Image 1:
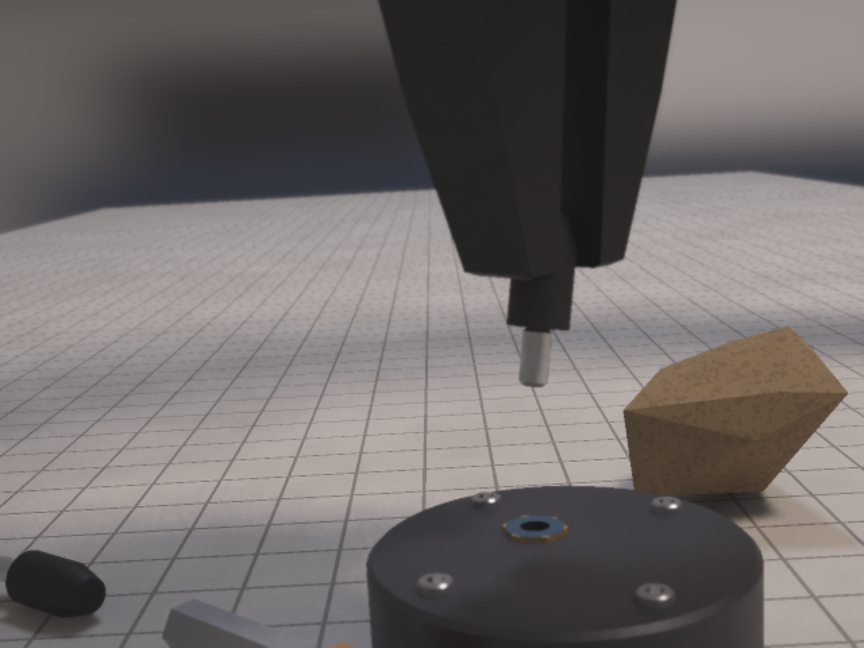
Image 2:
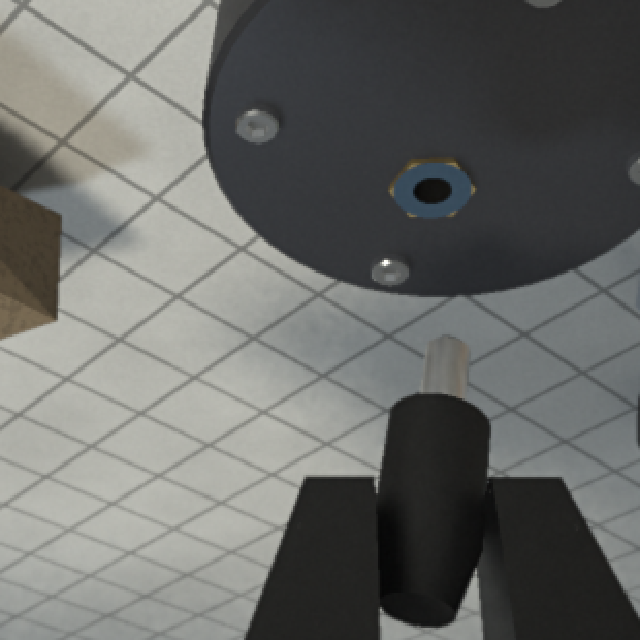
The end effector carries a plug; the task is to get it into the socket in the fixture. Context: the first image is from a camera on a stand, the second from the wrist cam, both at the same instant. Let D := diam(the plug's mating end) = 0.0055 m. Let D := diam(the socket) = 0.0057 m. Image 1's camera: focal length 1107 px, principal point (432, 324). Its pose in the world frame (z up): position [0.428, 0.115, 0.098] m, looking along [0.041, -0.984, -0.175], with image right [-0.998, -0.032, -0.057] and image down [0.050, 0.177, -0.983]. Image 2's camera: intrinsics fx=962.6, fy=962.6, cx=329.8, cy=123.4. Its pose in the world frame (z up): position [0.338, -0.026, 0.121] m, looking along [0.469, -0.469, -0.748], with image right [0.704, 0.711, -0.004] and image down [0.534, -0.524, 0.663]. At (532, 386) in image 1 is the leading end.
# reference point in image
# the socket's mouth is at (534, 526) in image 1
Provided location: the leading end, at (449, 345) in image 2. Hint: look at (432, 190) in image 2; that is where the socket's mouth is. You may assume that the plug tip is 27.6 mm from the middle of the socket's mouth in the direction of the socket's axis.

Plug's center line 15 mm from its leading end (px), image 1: (539, 305)
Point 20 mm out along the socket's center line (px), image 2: (444, 300)
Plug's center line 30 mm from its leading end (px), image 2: (420, 588)
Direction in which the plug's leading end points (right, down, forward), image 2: [0.19, -0.65, 0.74]
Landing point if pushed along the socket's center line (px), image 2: (432, 186)
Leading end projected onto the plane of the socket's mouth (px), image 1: (538, 527)

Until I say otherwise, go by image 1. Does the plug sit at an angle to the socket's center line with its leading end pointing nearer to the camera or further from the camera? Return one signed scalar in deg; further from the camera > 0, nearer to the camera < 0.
-8

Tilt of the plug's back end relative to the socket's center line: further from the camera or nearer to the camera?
Further

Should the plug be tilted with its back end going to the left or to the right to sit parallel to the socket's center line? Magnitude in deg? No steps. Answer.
Left, 7 degrees

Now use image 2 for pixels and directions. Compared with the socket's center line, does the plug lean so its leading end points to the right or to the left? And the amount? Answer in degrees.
Right, 10 degrees

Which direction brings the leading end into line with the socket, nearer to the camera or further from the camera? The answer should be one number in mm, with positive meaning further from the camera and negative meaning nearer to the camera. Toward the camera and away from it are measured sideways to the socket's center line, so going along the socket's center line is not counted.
1
